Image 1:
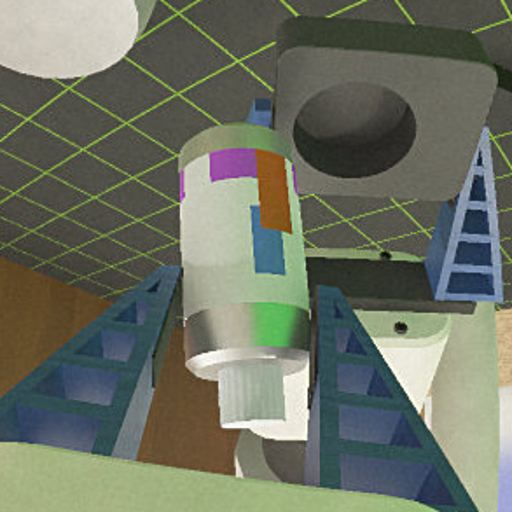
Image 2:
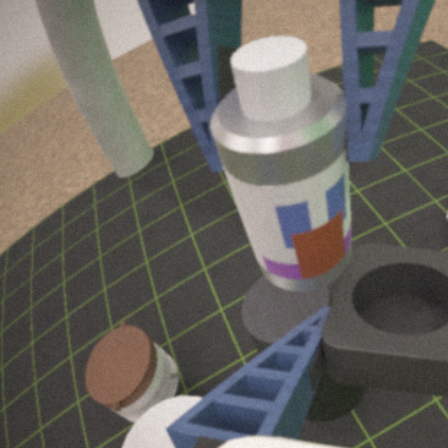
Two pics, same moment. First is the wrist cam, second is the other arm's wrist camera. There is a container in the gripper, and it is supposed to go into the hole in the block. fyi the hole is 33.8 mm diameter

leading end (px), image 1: (235, 149)
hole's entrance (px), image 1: (355, 133)
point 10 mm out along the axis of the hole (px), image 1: (358, 156)
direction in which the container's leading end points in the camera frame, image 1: [-0.06, -0.97, 0.25]
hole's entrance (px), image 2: (406, 295)
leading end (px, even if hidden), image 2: (305, 253)
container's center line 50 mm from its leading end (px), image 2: (280, 125)
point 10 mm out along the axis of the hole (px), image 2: (407, 270)
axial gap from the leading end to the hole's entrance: 11.3 mm
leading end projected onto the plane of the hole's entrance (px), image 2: (309, 282)
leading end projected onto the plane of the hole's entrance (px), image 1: (237, 123)
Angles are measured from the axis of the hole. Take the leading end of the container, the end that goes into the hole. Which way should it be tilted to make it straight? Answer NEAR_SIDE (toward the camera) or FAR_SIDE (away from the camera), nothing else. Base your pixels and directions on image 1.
FAR_SIDE
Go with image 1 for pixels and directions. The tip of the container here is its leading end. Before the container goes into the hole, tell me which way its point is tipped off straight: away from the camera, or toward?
Toward
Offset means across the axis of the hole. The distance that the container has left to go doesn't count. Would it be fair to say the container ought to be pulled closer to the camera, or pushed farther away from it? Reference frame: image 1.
pushed
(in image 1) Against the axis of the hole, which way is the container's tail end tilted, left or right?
right
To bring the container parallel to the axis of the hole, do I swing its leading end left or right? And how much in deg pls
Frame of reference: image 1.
right, 3.0°
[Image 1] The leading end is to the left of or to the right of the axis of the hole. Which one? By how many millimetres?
left, 31.4 mm
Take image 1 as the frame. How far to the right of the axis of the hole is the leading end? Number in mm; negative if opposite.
-31.4
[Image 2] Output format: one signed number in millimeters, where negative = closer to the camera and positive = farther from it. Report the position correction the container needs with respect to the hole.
-9.6
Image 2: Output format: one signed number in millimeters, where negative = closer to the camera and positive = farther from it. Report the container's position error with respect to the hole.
9.6
